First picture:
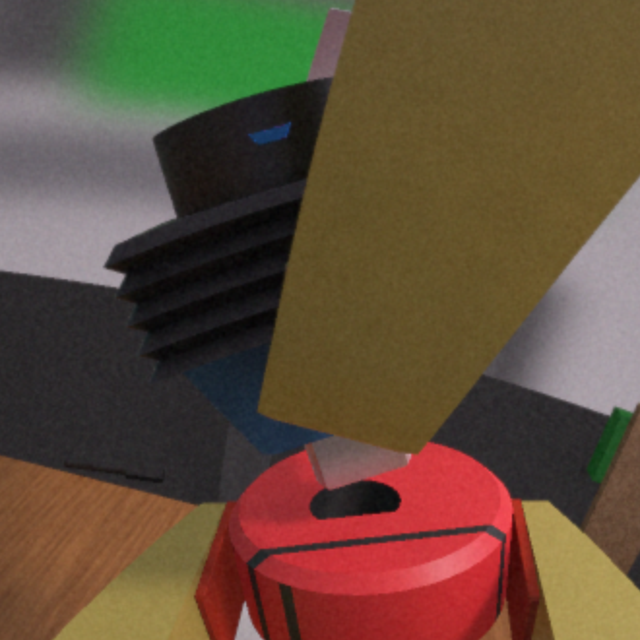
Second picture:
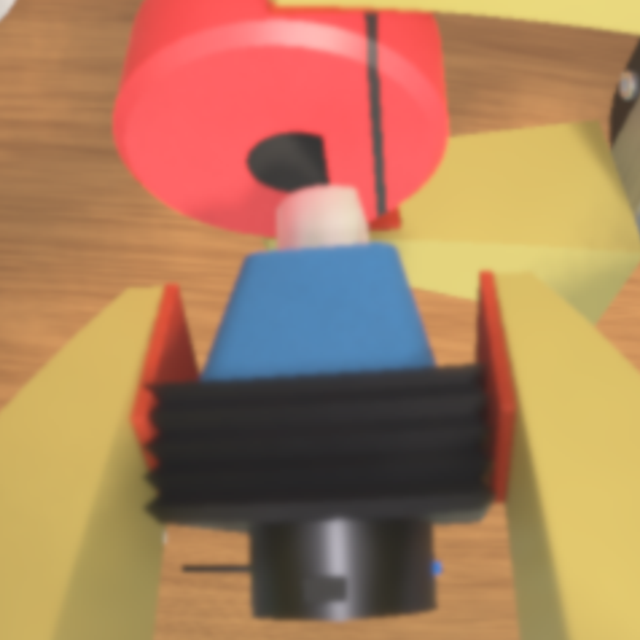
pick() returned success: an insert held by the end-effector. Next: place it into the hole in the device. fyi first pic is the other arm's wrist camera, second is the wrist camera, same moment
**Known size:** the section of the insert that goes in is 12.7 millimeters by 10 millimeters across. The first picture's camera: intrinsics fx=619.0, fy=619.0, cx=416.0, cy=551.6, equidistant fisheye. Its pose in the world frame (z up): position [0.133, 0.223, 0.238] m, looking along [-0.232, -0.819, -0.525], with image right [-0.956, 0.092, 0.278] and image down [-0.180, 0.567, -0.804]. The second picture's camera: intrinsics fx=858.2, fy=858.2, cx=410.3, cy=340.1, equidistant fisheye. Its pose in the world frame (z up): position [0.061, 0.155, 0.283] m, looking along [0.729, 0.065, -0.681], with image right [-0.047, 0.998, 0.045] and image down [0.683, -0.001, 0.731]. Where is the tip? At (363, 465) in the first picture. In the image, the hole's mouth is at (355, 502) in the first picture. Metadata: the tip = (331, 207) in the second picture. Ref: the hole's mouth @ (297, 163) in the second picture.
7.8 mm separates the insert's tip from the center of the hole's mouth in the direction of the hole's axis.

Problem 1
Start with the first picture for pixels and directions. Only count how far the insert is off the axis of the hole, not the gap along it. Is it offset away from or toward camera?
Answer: Toward

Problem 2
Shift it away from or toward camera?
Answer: Away

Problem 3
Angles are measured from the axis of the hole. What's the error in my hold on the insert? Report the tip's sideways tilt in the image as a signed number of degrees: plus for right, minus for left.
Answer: 10.9°

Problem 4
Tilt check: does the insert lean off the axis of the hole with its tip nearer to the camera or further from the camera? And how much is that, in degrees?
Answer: 0.9° further

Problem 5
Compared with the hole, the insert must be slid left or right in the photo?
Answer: Left

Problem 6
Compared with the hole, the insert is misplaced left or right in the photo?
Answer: Right
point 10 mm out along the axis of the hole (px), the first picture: (349, 437)
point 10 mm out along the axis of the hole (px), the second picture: (295, 231)
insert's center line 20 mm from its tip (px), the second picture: (335, 376)
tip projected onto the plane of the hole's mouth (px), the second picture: (331, 154)
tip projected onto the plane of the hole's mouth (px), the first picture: (367, 517)

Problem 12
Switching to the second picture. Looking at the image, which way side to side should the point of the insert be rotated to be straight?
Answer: Right

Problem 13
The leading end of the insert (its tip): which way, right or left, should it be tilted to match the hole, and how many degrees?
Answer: Right, 1.7°
